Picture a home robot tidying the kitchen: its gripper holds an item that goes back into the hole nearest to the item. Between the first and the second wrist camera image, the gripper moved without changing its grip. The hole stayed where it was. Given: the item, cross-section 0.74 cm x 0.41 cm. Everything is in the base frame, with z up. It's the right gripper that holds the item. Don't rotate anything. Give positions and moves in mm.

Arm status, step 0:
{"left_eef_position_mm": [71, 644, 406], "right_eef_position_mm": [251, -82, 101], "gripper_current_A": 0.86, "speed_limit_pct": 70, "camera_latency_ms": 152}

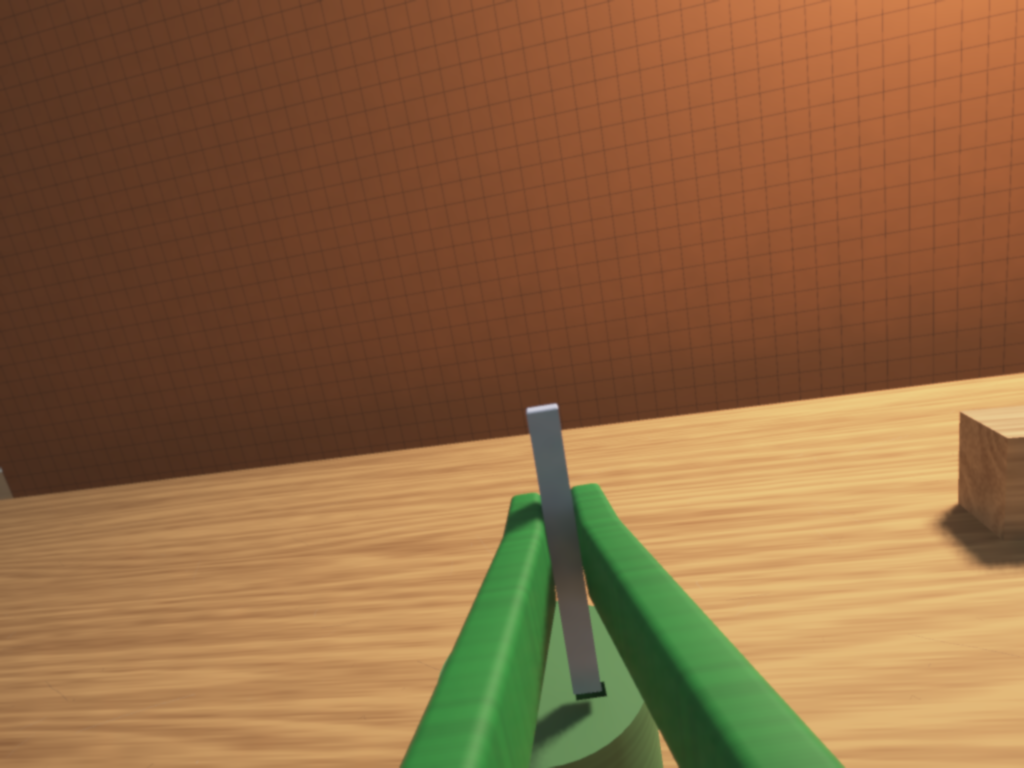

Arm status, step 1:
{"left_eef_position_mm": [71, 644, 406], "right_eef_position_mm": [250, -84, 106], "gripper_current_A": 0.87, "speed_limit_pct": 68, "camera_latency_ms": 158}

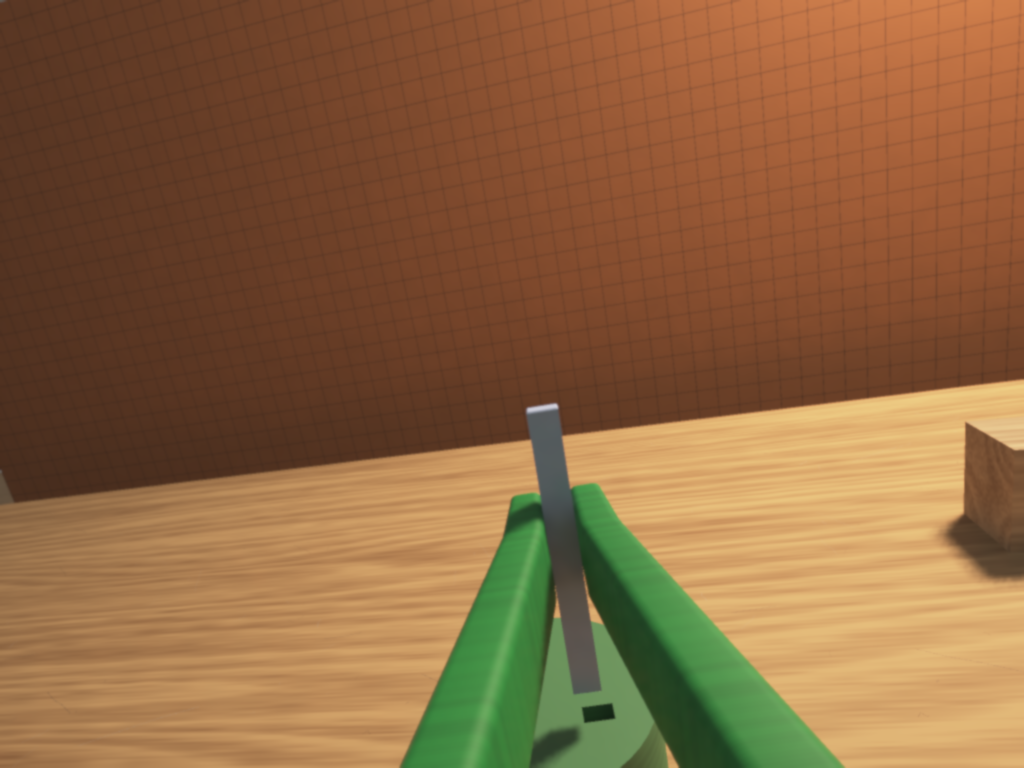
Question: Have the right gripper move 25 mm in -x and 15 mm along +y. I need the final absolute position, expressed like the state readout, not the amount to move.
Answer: [225, -69, 106]
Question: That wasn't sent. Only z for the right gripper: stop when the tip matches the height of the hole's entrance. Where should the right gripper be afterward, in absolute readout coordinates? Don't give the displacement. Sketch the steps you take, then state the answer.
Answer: Now at [250, -84, 106]
Move by [0, 0, -9]
x: 250 + 0 = 250
y: -84 + 0 = -84
z: 106 - 9 = 97
Answer: [250, -84, 97]
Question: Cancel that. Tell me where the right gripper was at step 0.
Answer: [251, -82, 101]
